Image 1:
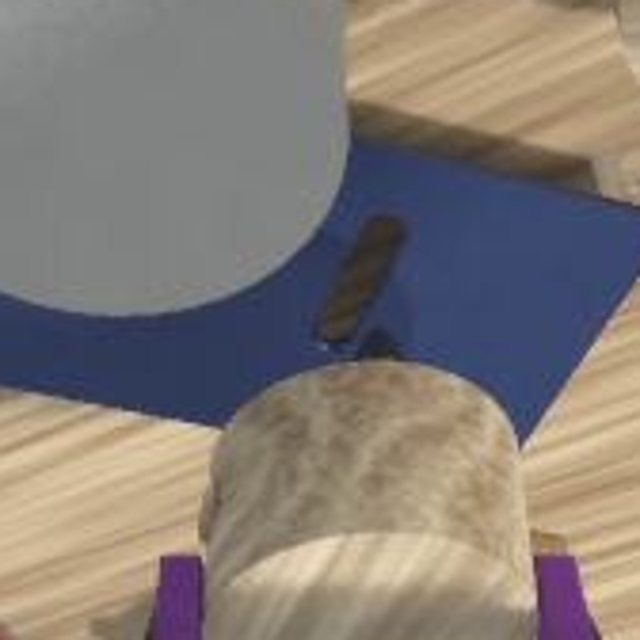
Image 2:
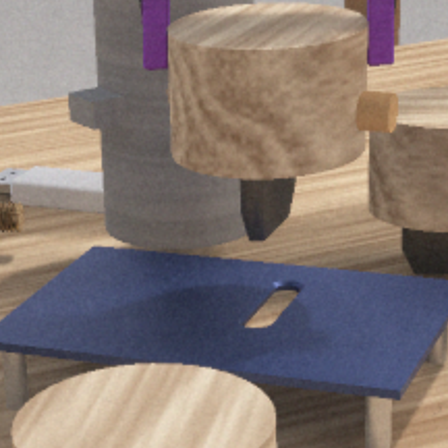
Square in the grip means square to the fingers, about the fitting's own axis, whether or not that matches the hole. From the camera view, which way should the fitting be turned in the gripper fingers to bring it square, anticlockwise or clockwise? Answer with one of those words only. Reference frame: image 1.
anticlockwise

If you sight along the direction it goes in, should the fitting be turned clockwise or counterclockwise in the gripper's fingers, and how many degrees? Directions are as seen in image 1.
Counterclockwise, 17 degrees

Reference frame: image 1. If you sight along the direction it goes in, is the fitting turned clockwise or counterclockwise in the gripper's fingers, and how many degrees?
Clockwise, 17 degrees
